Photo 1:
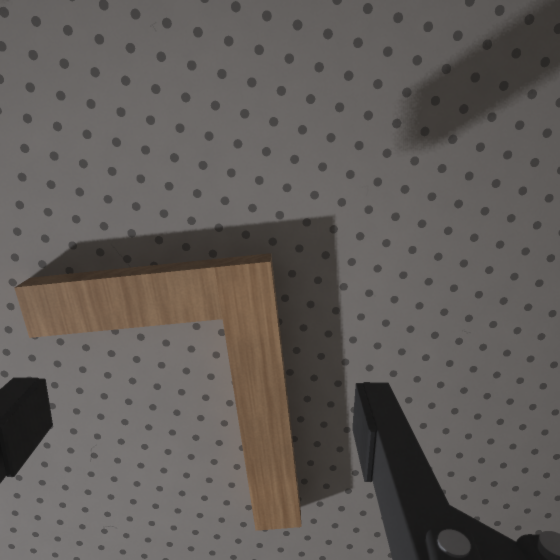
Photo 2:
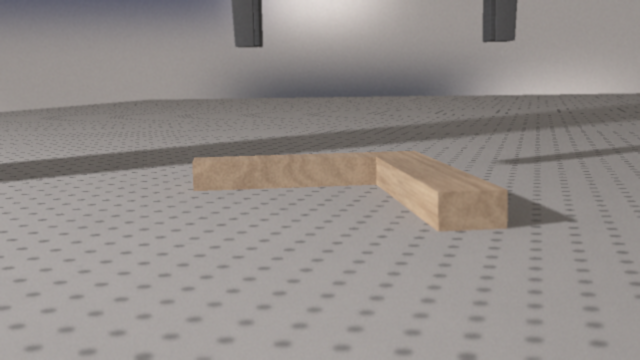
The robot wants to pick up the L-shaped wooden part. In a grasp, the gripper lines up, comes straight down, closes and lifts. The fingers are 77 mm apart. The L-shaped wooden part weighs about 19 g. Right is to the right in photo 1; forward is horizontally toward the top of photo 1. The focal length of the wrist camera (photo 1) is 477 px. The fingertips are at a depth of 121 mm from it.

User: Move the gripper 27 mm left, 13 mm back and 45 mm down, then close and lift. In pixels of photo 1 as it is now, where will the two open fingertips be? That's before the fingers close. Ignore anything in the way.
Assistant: (38, 361) and (257, 364)

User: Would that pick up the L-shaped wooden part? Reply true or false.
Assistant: false
